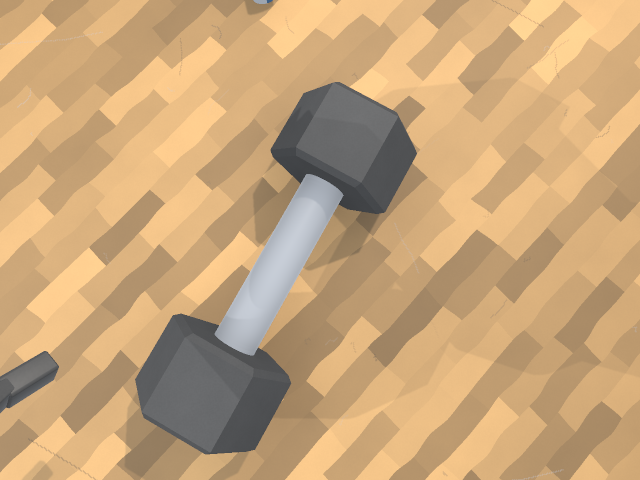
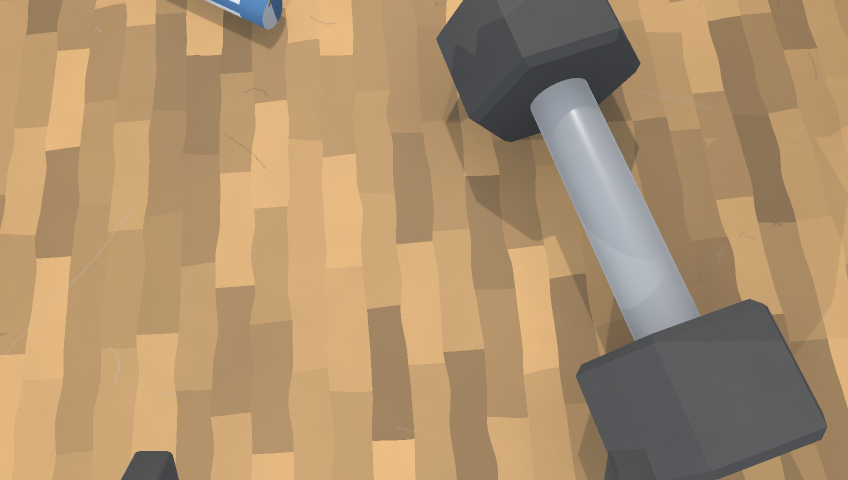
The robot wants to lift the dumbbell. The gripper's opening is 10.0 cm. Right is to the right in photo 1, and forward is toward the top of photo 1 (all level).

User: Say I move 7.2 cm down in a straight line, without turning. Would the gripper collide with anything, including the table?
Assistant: No
